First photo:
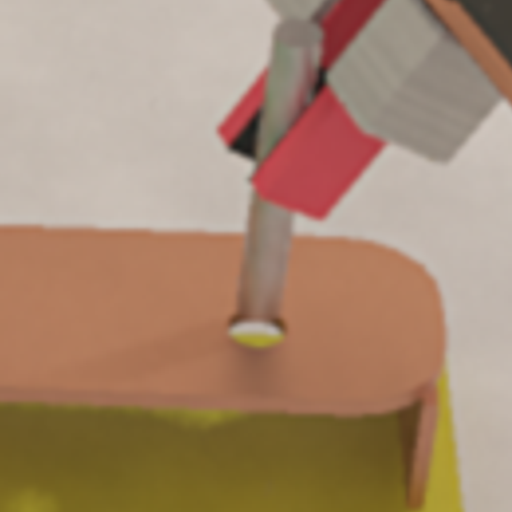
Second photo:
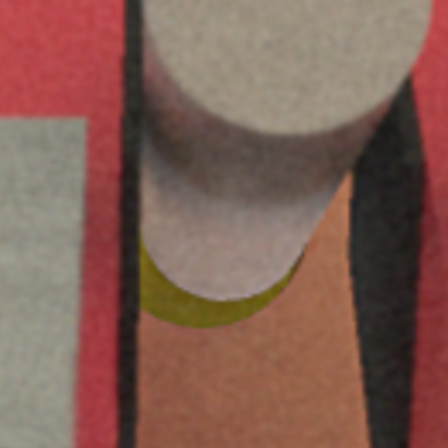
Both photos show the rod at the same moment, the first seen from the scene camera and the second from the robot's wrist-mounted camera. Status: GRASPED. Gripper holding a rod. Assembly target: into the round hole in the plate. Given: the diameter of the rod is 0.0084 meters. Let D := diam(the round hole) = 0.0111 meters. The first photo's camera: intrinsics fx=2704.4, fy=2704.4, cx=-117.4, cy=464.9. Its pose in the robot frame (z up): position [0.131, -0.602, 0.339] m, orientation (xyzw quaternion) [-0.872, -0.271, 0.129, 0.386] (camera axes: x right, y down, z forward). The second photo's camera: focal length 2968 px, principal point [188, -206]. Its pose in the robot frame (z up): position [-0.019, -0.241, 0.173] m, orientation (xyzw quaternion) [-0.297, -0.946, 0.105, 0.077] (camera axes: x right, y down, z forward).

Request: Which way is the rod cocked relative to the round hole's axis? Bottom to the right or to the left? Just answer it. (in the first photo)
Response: left
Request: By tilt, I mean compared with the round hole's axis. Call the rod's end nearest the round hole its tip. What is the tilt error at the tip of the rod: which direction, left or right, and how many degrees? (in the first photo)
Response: Left, 1.9°
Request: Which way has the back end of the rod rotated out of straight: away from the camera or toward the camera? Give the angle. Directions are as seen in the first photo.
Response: Toward the camera, 3.2°
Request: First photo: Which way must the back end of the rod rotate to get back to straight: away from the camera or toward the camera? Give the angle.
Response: Away from the camera, 3.2°
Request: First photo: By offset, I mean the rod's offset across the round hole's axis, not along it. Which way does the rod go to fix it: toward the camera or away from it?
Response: Toward the camera, 0.8 mm.
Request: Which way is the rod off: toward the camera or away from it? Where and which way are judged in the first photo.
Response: Away from the camera, 0.8 mm.
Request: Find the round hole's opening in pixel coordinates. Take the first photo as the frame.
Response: [257, 326]
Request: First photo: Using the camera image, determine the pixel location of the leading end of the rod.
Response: [258, 308]
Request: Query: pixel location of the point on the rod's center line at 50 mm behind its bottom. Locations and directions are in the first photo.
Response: [289, 90]
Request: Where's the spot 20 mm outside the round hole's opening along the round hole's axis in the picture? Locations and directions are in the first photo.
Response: [265, 240]
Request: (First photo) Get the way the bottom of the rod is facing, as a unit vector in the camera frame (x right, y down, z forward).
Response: [-0.01, 0.70, 0.71]
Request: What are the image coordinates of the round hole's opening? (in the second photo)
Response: [201, 217]
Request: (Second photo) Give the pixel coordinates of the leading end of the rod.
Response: [224, 214]
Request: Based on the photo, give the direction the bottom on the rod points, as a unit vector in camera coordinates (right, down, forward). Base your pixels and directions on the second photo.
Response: [-0.02, 0.24, 0.97]
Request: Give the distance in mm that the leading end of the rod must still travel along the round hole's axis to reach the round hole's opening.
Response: 3.7 mm
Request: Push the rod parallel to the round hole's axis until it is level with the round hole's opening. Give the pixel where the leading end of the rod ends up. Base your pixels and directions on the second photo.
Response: [217, 222]
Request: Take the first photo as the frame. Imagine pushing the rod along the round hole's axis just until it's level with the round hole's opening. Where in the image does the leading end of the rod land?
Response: [256, 323]
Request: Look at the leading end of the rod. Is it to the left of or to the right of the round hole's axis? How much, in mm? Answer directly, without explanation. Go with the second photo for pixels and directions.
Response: right, 0.8 mm
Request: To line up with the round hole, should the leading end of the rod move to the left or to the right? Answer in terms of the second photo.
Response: left
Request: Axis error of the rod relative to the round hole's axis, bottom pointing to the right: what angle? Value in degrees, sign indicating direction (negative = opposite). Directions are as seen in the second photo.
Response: +3.7
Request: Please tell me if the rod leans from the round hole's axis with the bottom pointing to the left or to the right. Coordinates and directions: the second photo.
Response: right
